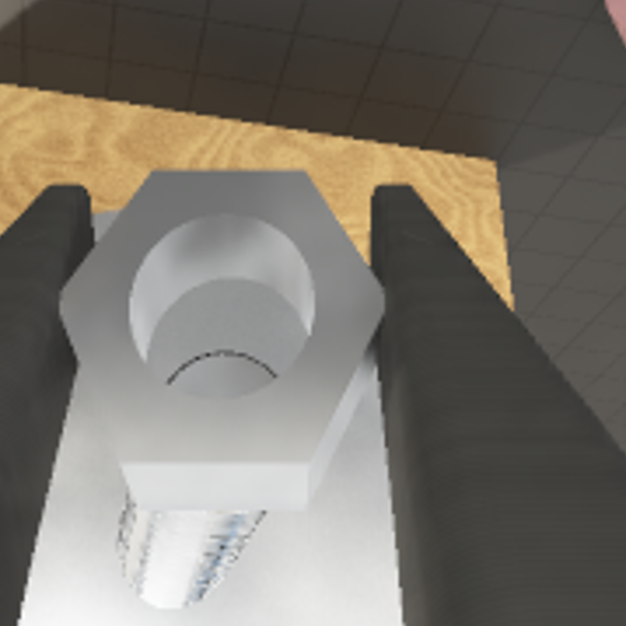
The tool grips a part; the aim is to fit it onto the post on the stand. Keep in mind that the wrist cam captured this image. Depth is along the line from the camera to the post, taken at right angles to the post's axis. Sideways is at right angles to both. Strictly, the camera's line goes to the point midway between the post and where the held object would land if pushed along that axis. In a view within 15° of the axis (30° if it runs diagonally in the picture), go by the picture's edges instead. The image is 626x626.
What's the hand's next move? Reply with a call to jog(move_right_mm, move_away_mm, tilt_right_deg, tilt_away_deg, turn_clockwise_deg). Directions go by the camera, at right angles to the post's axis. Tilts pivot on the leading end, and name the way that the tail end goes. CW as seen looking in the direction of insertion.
jog(2.4, -2.1, 10, 5, 0)

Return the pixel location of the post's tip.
x=226, y=426

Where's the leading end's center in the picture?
x=228, y=358

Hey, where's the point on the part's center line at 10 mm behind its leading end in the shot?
x=224, y=316

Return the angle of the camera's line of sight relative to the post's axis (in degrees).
19°

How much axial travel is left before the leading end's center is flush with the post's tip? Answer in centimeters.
1.03 cm

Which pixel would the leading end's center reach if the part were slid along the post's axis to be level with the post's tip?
x=214, y=396
